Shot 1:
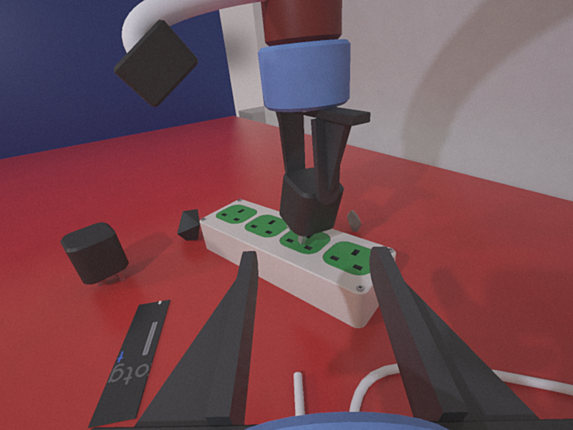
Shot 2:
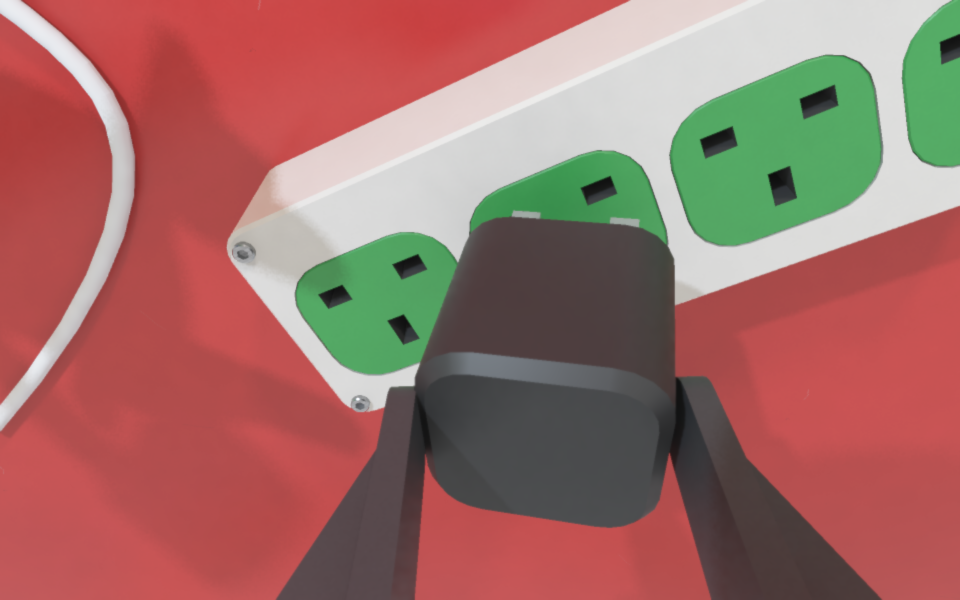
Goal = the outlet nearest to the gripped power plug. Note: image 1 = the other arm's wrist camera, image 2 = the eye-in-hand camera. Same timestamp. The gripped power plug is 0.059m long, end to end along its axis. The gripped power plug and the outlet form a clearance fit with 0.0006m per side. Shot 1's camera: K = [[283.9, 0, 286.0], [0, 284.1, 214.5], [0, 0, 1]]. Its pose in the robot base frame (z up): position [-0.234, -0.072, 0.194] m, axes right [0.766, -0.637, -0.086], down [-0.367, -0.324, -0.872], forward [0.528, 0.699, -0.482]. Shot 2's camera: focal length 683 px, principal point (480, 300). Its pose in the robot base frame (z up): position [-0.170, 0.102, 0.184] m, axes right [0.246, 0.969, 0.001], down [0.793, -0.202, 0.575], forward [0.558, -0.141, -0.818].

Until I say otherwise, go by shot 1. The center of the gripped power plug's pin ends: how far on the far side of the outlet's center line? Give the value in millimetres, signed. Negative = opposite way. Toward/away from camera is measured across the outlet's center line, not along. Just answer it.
0.0

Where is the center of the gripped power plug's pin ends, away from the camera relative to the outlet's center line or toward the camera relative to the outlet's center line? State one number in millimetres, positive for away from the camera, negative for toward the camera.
0.0

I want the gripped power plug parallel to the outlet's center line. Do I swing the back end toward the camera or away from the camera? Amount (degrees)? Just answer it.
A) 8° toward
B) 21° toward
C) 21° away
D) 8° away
D

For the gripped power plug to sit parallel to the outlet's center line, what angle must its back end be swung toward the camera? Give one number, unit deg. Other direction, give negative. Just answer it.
-8

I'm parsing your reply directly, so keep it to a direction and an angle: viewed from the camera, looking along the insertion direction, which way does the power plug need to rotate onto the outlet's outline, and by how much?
counterclockwise 22°

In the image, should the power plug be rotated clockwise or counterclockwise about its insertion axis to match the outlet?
counterclockwise

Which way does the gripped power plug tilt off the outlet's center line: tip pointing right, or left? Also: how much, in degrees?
Left, 11°

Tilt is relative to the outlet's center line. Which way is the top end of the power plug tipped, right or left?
It's tipped right.
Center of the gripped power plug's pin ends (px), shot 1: (303, 232)
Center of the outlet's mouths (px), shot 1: (304, 239)
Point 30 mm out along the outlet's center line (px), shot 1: (303, 212)
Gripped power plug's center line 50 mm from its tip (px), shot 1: (312, 188)
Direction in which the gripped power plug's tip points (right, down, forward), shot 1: [-0.10, 0.79, 0.60]
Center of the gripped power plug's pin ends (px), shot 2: (573, 254)
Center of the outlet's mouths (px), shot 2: (569, 239)
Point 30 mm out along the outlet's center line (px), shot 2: (584, 311)
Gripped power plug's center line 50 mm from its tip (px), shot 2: (544, 417)
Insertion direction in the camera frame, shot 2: [0.00, -0.58, 0.82]
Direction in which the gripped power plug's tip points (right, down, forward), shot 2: [0.21, -0.65, 0.73]
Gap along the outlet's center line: 7.6 mm
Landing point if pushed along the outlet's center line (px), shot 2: (570, 238)
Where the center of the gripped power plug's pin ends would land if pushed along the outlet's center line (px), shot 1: (304, 239)
